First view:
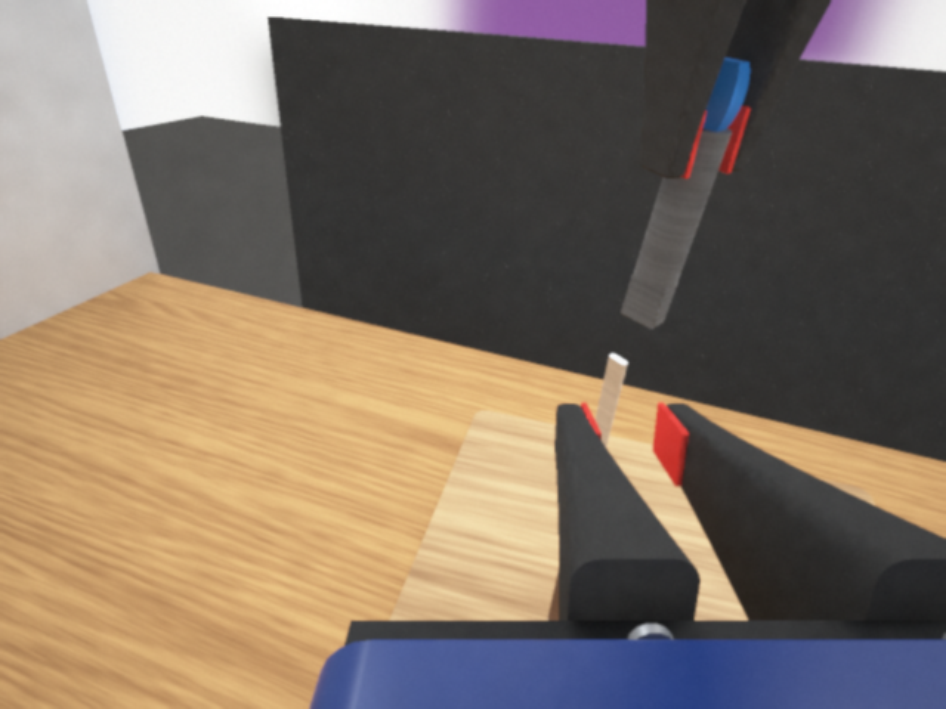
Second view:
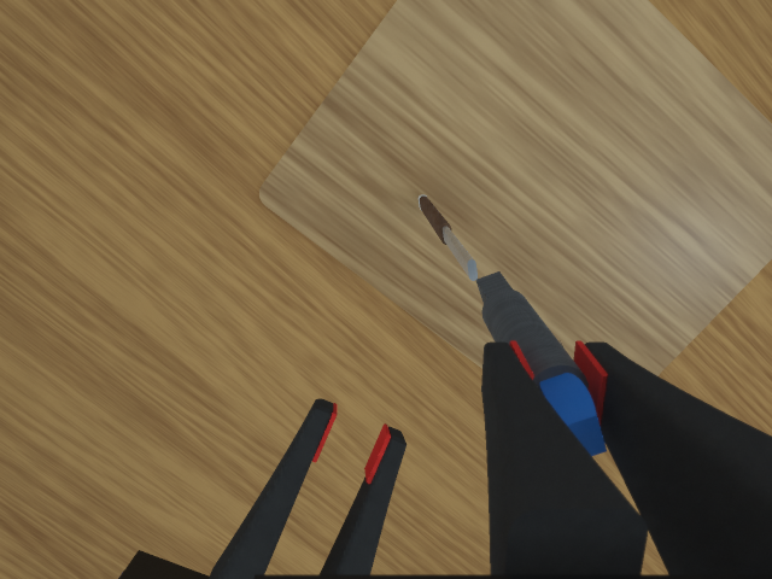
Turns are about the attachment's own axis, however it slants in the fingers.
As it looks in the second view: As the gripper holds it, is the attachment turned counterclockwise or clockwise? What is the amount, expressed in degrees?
Counterclockwise, 20°

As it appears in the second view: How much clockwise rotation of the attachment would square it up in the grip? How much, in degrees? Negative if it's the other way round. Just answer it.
20
